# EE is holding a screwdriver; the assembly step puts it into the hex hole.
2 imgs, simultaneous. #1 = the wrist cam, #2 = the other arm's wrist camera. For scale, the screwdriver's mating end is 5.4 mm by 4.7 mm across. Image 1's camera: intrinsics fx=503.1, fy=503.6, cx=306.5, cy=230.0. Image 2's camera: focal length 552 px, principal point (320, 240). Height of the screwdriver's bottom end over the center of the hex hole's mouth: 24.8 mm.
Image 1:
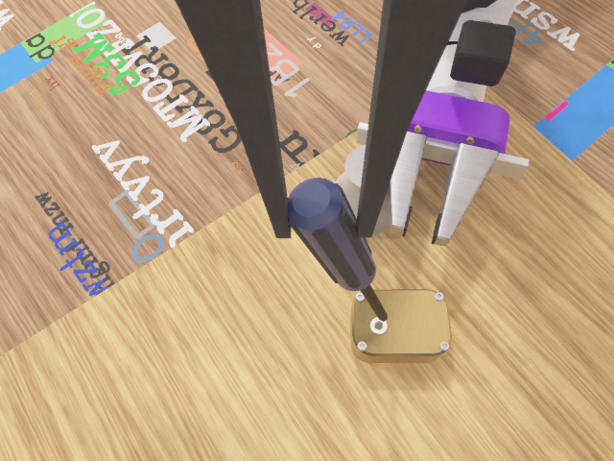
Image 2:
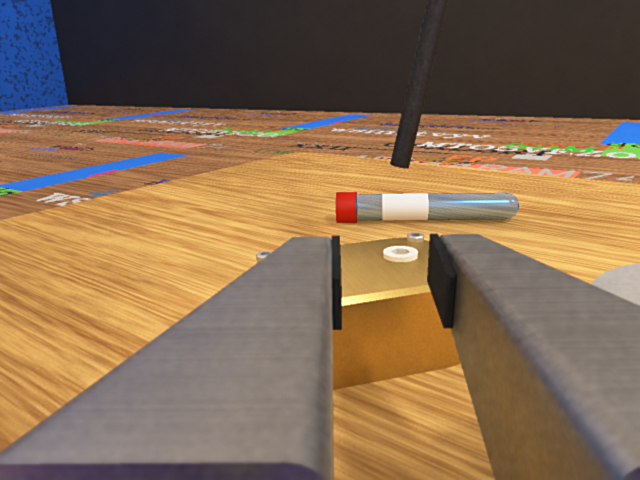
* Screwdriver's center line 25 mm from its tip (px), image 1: (376, 305)
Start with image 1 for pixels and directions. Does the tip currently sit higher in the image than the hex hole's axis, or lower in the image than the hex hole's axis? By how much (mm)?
1.4 mm lower
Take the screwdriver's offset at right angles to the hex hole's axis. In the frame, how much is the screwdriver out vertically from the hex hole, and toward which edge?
1.4 mm, toward the bottom edge
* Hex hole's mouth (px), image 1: (378, 325)
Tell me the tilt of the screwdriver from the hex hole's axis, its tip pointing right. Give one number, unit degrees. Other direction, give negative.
14.2
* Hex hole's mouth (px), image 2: (400, 251)
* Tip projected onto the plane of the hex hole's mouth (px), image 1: (379, 327)
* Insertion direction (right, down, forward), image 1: [0.03, 0.42, 0.91]
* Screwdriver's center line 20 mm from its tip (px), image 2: (415, 95)
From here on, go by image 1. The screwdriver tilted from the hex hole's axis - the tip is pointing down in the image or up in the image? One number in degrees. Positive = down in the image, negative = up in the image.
-0.8
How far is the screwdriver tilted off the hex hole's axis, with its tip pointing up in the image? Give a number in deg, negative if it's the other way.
0.8
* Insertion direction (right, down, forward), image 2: [0.04, 0.95, 0.32]
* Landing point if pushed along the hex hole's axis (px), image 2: (398, 249)
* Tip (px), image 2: (399, 166)
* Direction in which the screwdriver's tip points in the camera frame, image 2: [-0.20, 0.95, 0.23]
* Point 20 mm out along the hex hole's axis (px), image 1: (382, 316)
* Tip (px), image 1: (383, 317)
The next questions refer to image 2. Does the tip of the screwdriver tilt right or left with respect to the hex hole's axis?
Left
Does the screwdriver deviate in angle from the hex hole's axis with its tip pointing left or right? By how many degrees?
12.6° left
